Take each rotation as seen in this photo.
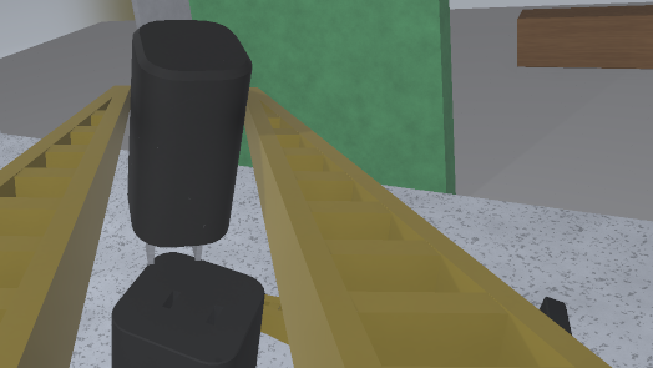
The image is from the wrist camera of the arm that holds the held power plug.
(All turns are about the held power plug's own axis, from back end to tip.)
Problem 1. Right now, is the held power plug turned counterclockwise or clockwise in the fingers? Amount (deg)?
counterclockwise, 11 degrees
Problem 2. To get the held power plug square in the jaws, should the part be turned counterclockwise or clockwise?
clockwise
